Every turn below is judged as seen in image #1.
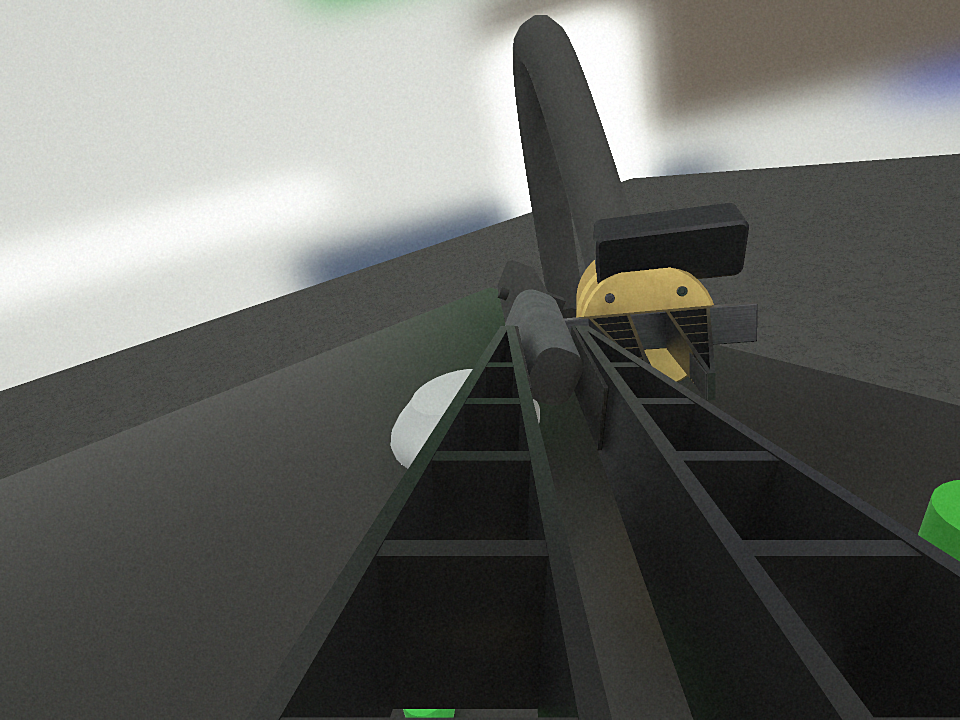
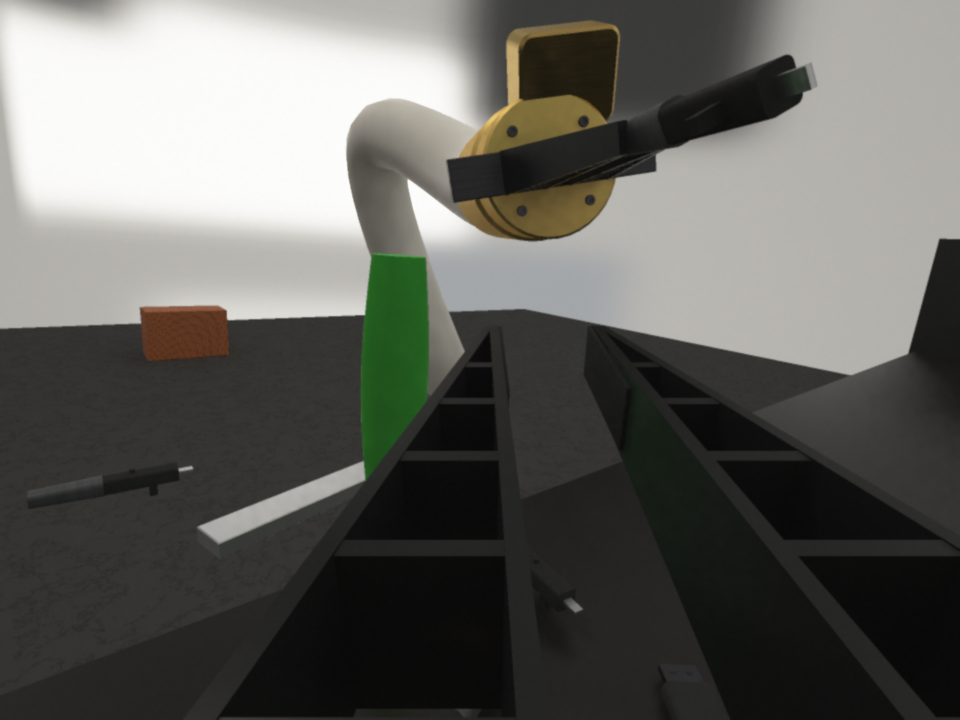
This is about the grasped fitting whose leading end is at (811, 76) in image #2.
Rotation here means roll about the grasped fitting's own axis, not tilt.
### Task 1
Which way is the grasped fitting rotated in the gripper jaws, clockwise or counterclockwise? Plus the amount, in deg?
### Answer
clockwise, 20°
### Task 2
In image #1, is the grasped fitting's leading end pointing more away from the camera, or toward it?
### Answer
away
